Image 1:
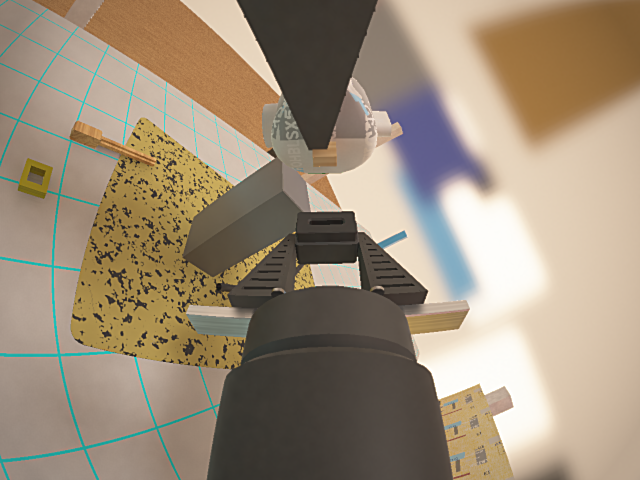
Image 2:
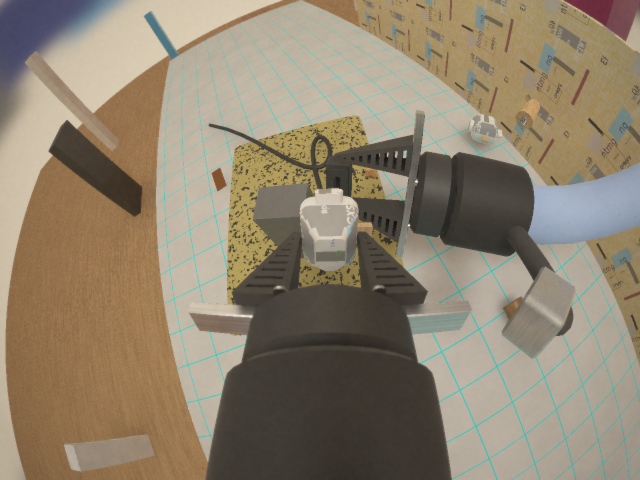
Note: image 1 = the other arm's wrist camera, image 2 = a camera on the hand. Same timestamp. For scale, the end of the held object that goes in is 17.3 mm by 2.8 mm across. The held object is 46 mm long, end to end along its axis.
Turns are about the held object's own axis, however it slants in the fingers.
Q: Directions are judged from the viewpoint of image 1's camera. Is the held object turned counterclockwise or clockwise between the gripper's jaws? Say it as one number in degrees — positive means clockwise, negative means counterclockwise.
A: 0.0
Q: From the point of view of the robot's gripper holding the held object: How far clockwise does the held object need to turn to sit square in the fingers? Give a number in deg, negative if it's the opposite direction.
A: 0.0
